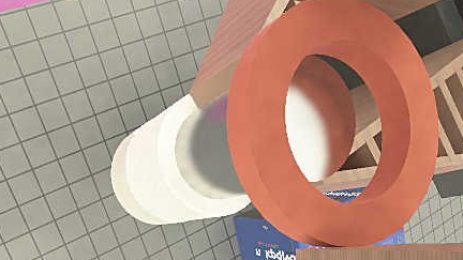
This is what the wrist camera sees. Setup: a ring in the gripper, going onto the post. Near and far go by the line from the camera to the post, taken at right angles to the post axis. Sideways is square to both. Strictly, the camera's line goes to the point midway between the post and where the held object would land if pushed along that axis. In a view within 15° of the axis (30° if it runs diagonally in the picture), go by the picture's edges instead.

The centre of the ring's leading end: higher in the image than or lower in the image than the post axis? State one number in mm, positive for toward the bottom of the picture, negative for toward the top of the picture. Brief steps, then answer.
Leading end at (325, 131), post at (306, 117)
Gap along the axis ≈ 3.3 mm
Pushed straight on, it lands at (307, 137)
Its miss has a component of 18.5 px toward the bottom of the picture
Scale that way ≈ 7.36 px/mm
Offset = 18.5 / 7.36 = 2.5 mm
So: 2.5
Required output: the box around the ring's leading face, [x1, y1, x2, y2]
[225, 13, 409, 247]
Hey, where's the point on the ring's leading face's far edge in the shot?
(404, 102)
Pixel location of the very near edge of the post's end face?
(256, 135)
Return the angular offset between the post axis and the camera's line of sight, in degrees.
44 degrees
